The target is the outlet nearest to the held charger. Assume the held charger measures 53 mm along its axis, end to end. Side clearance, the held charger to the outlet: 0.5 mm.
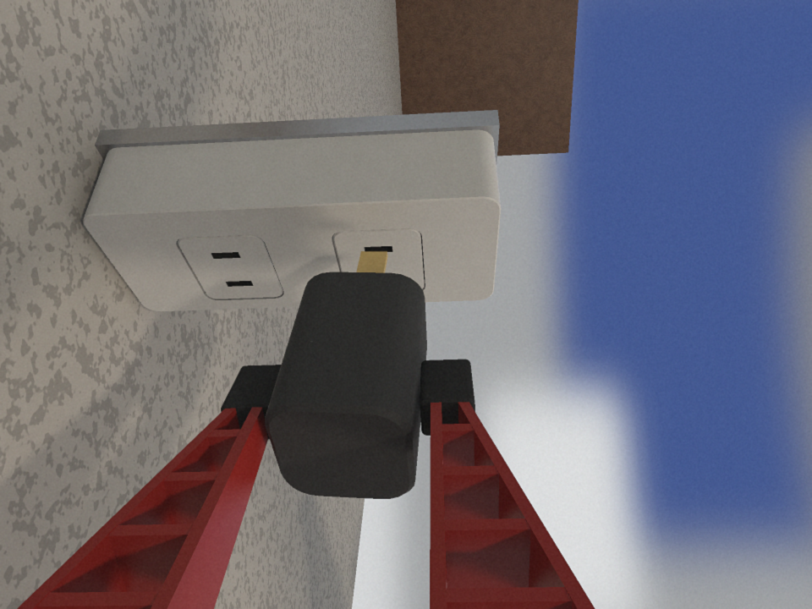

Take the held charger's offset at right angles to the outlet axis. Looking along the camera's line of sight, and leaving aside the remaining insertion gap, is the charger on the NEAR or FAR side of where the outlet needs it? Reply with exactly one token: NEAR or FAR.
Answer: NEAR
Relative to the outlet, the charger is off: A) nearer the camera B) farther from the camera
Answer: A
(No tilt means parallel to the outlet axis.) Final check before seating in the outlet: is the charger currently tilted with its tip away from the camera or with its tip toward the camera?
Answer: It is tilted with its tip 13° away from the camera.
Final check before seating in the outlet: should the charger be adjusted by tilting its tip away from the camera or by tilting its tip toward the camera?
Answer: It should be adjusted by tilting its tip 13° toward the camera.
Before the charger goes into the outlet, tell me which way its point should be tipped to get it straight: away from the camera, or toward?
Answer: Toward
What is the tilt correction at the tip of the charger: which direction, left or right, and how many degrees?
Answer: Left, 6°
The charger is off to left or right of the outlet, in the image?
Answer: Left
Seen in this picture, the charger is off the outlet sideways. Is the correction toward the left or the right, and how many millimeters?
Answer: Toward the right, 1 mm
